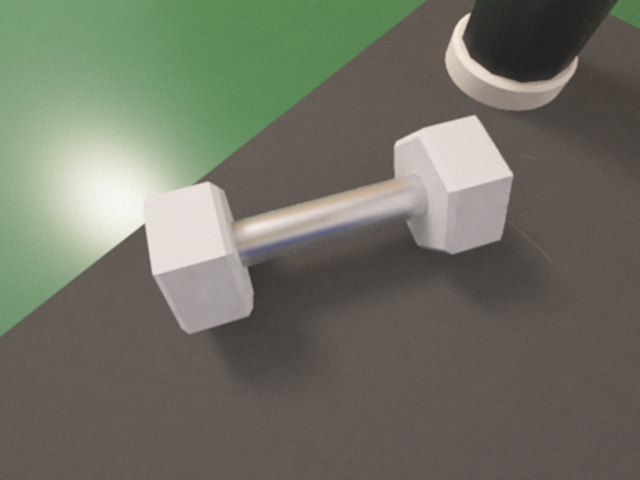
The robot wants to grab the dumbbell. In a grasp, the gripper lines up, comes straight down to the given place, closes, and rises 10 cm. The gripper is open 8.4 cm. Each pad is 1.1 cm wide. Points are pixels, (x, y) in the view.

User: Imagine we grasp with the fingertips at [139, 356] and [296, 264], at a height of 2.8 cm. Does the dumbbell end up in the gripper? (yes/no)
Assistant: no
